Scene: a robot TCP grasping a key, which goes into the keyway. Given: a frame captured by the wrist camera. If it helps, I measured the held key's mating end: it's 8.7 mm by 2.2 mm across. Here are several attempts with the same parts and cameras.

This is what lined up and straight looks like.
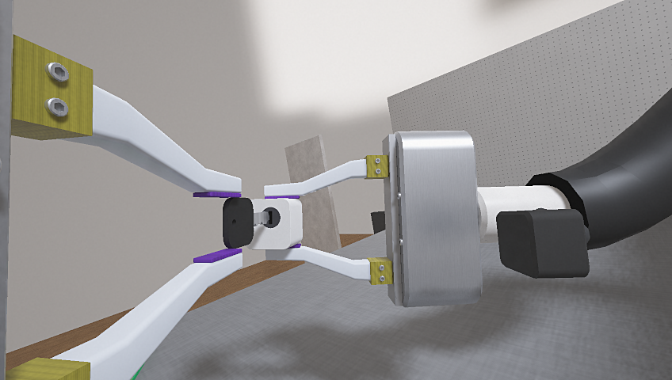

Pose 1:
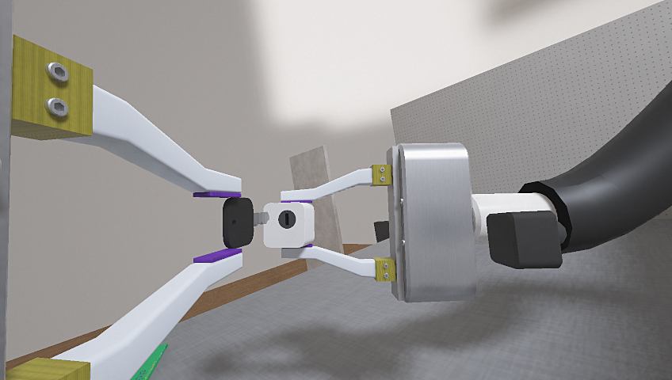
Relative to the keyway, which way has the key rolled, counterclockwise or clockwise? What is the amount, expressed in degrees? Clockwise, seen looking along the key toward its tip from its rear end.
0°

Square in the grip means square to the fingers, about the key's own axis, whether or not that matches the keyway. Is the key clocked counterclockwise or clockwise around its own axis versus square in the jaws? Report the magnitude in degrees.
0°

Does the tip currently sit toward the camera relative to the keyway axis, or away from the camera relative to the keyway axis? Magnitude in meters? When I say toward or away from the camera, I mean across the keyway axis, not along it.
Away, 0.002 m

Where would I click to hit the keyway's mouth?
x=287, y=219

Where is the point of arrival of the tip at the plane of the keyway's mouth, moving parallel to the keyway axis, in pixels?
x=284, y=217

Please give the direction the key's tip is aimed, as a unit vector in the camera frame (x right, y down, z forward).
[0.18, 0.04, 0.98]

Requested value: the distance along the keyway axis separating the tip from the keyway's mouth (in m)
0.030 m

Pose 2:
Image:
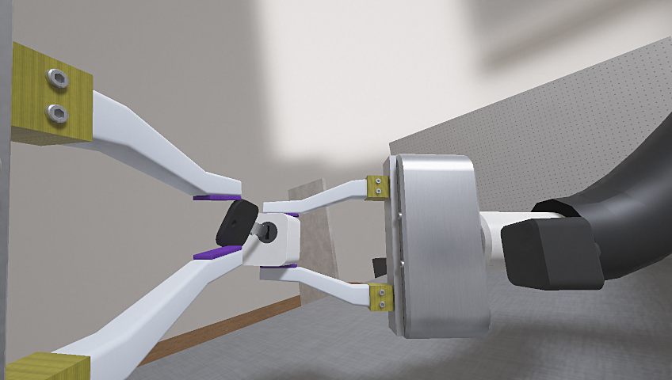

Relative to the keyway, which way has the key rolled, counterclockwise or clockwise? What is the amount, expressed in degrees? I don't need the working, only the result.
Clockwise, 22°

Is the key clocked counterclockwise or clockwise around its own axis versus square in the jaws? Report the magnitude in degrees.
Clockwise, 22°

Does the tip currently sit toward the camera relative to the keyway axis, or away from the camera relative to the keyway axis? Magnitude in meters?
Away, 0.001 m

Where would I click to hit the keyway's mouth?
x=267, y=232

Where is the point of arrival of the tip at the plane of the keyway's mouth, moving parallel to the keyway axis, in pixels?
x=265, y=232

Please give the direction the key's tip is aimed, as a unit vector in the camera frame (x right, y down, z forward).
[0.15, 0.27, 0.95]

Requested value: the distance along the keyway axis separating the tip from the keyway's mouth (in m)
0.000 m

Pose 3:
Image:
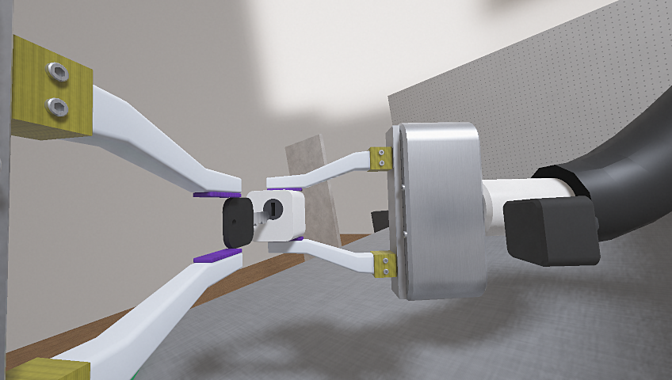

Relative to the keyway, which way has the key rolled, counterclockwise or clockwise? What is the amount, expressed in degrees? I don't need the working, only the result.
0°

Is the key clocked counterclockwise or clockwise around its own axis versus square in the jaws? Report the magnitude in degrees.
0°

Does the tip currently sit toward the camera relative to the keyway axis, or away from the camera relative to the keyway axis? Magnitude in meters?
Away, 0.003 m

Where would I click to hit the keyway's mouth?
x=273, y=209

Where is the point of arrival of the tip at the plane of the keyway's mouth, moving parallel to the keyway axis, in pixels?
x=269, y=217

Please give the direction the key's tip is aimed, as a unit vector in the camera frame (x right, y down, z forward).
[0.18, 0.03, 0.98]

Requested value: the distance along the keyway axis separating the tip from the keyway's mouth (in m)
0.002 m

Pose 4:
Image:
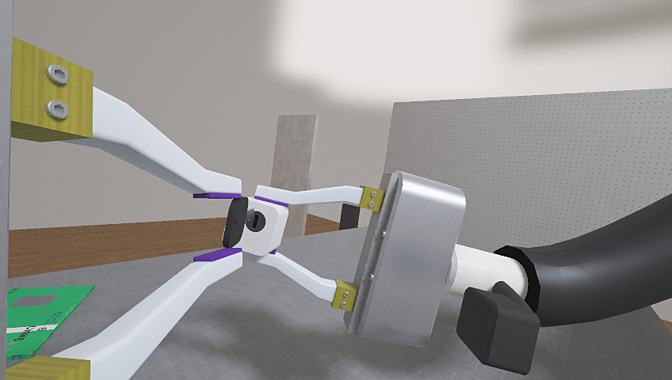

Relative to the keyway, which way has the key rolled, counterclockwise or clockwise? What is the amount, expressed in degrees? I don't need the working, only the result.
Counterclockwise, 4°

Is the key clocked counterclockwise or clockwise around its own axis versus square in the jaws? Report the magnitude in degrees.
Clockwise, 13°

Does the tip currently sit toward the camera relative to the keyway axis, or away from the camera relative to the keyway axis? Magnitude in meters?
0.000 m

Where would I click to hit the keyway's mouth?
x=255, y=221

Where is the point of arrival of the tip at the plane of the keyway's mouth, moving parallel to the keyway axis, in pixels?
x=253, y=213

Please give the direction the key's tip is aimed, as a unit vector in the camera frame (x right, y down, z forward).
[-0.07, -0.03, 1.00]

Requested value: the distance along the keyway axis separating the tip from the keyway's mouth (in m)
0.002 m

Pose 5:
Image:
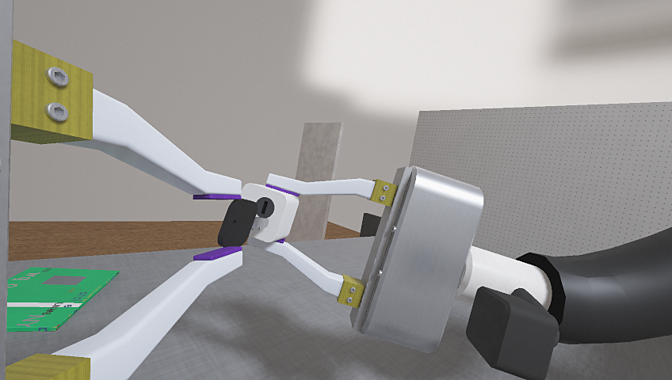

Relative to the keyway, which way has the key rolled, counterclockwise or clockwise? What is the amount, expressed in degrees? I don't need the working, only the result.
0°

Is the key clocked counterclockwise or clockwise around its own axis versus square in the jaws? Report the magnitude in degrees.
Clockwise, 20°

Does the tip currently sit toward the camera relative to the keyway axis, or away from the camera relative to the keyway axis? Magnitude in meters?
Toward, 0.002 m

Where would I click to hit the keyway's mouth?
x=264, y=207

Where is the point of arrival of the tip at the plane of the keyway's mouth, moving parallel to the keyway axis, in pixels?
x=267, y=224

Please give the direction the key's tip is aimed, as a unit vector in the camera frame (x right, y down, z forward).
[0.16, 0.14, 0.98]

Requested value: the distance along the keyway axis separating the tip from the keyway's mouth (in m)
0.002 m
